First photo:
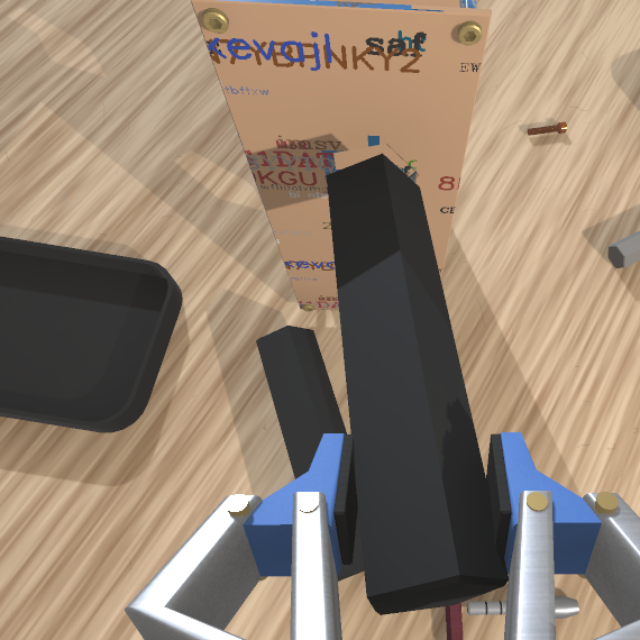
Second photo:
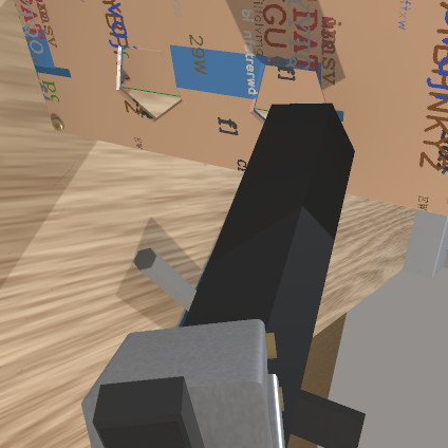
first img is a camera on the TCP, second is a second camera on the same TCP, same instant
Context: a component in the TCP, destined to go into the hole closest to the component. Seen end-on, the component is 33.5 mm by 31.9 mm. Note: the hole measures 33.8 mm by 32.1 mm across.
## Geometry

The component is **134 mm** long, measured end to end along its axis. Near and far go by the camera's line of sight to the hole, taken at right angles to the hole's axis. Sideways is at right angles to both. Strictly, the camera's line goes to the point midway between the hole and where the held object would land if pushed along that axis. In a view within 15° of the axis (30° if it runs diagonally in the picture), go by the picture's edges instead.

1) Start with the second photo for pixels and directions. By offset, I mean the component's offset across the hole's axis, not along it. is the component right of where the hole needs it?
yes
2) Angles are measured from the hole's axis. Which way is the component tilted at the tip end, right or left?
Left
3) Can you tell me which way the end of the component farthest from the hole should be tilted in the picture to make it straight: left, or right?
Left
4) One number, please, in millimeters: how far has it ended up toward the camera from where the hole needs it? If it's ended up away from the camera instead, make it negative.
+9.5 mm
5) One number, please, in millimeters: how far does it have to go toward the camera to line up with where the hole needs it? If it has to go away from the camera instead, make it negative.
-9.5 mm
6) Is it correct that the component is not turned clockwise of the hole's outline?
Yes
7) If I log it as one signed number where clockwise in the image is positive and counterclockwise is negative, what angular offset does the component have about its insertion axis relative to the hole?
-3°
